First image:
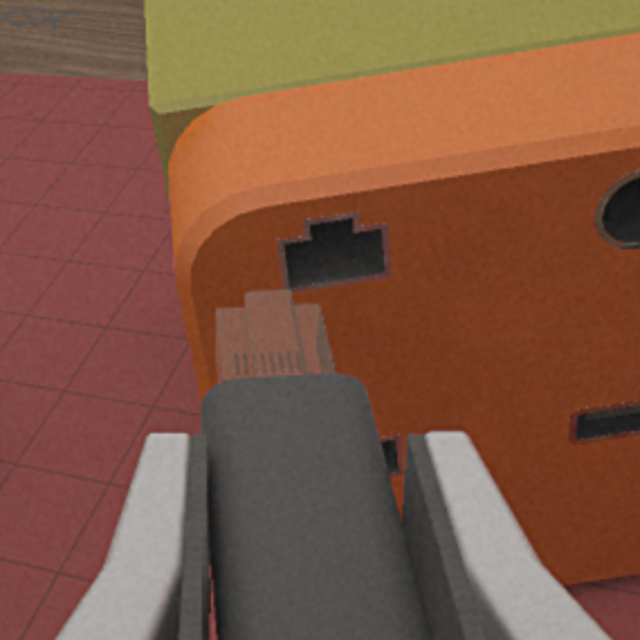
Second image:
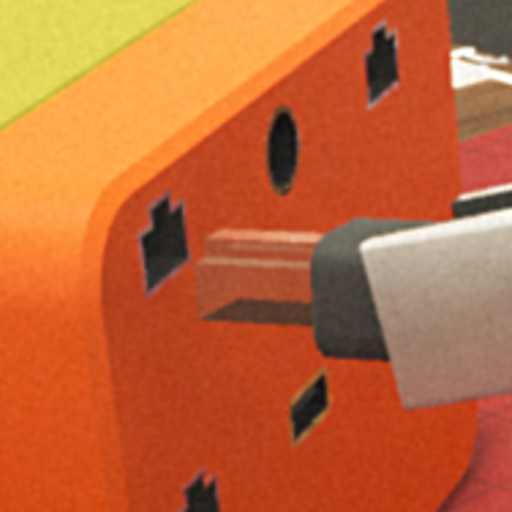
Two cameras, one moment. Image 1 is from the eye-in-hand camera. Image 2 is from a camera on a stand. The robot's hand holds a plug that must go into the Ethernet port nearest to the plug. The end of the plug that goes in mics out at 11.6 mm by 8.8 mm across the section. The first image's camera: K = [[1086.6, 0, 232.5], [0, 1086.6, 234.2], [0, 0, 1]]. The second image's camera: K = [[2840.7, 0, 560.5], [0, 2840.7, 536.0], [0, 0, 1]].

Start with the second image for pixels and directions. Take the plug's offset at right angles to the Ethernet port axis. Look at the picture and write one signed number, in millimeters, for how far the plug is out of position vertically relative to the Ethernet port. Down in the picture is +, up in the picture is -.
+3.5 mm

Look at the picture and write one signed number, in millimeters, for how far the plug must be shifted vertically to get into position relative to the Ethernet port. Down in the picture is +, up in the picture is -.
-3.5 mm

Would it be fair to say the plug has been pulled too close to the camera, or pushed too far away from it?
pulled

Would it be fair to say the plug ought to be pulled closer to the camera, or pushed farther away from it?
pushed

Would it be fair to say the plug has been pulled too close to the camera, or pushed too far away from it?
pulled

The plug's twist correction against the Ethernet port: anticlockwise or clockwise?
The twist correction is anticlockwise.

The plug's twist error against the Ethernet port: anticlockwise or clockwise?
The twist error is clockwise.
